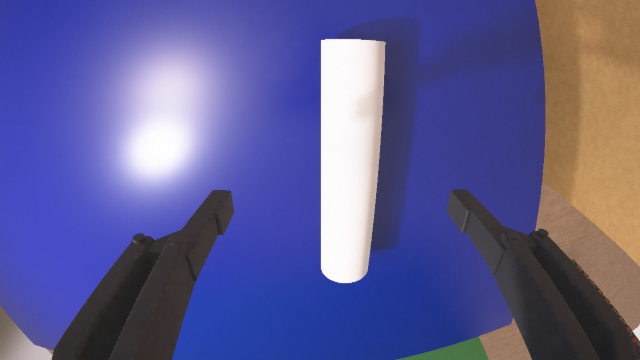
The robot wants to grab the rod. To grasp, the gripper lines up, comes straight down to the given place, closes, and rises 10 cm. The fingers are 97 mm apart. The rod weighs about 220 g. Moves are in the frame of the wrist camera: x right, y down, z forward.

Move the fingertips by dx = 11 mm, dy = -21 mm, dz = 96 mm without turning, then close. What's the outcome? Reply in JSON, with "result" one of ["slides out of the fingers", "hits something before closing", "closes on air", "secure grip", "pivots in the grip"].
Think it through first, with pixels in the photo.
Open fingertips: [283, 165] and [409, 165]
Their height above the table: 10 mm
Way in: clear.
The fingers overlap it by 31 mm from their tips.
Width at the pads: 40 mm
Once gripped, the pads press on it head-on.
Weight: about 220 g
Center of mass: [349, 170], 0 mm horizontally from the middle of where it's gripped
The pads can hold that.
Answer: {"result": "secure grip"}
